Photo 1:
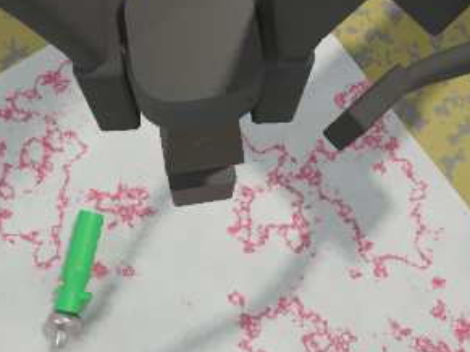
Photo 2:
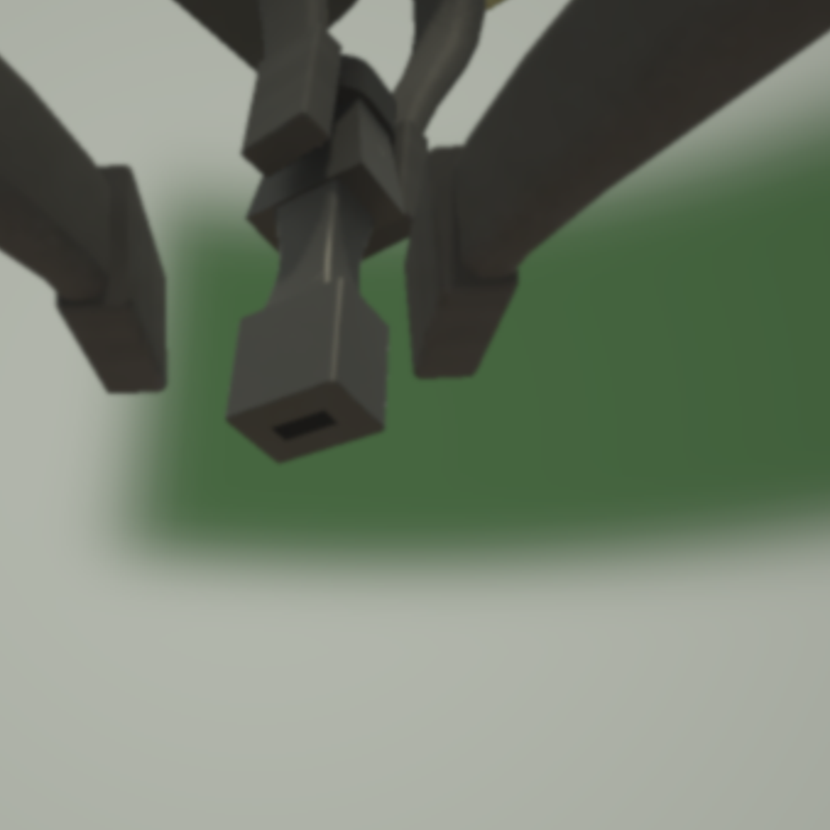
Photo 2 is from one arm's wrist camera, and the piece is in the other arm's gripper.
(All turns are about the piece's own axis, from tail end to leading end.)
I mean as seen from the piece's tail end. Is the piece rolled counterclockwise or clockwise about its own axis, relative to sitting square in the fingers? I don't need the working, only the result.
counterclockwise
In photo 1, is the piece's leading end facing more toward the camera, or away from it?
away
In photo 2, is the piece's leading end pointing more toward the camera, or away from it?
toward
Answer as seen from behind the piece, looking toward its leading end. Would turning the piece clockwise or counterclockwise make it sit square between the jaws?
clockwise
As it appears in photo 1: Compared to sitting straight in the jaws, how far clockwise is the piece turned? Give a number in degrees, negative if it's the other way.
-6
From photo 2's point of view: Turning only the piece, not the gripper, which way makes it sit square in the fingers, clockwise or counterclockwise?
counterclockwise
